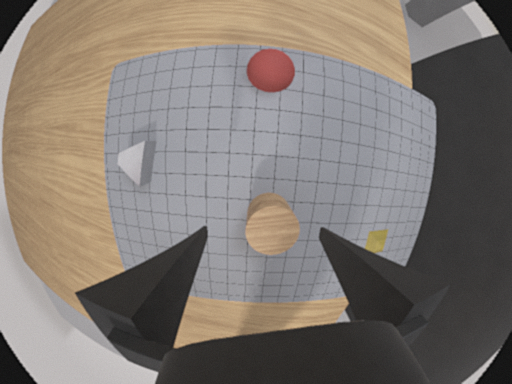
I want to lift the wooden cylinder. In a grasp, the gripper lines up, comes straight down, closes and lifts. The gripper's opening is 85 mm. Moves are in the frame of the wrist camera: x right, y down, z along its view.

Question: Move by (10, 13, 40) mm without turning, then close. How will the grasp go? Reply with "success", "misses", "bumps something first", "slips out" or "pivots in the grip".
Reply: misses
